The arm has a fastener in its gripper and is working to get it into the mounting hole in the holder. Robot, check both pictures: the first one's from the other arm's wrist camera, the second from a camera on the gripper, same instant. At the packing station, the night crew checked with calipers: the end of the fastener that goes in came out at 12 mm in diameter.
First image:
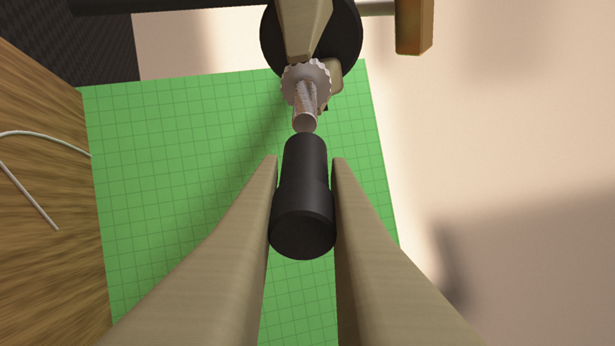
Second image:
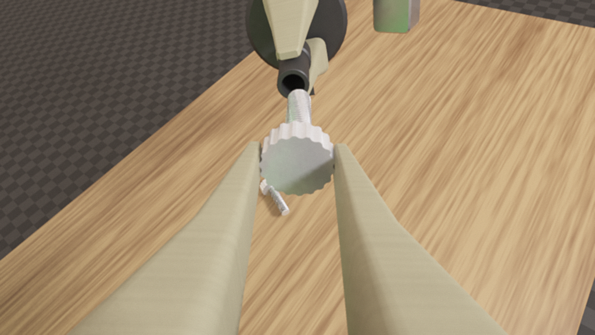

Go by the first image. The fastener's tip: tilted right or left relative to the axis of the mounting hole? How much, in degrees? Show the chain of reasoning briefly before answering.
Tip at [304, 124]
50 mm back along its center line: [306, 84]
If it were straight, that would be at [306, 84]
The difference has a component of 0.5 px left
At about 1.76 px/mm, that's 0.5 / 1.76 = 0.3 mm
Its rear end leans asin(0.3 / 50) = 0° that way
Final answer: 0°
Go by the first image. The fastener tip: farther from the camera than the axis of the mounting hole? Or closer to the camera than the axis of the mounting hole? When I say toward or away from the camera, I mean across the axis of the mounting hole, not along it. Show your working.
The first image: tip at [304, 124], mounting hole at [305, 150]
The second image: tip at [299, 99], mounting hole at [293, 85]
Let g be the gap along the axis, d the offset away from the first image's camera, and s the offset to the right in the first image
s ≈ -0.8 mm
In the first image it looks 11.7 mm out along the axis: 0.52 g - 0.85 d = 11.7
In the second image it looks 3.4 mm across the axis (right is positive): -0.96 d - 0.27 s = 3.4
Solving: g = 17.1 mm, d = -3.3 mm
Final answer: Closer
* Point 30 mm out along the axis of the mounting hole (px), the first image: [306, 118]
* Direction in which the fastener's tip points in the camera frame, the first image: [-0.01, 0.57, -0.82]
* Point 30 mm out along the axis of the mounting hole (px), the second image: [291, 112]
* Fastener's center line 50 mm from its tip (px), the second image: [297, 159]
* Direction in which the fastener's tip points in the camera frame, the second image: [0.02, -0.62, 0.78]
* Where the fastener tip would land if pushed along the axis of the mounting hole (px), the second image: [299, 85]
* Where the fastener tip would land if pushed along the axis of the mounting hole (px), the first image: [303, 143]
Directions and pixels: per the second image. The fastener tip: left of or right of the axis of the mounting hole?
Right
